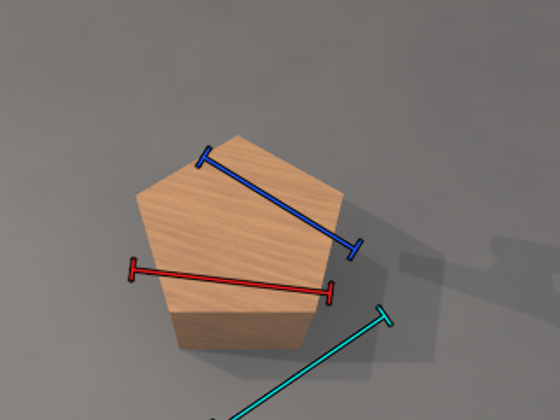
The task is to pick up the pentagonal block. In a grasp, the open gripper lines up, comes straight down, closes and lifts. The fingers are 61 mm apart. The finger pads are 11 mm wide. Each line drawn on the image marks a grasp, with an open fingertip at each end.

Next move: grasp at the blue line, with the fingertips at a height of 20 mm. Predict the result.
It's held firmly, and lifts cleanly.
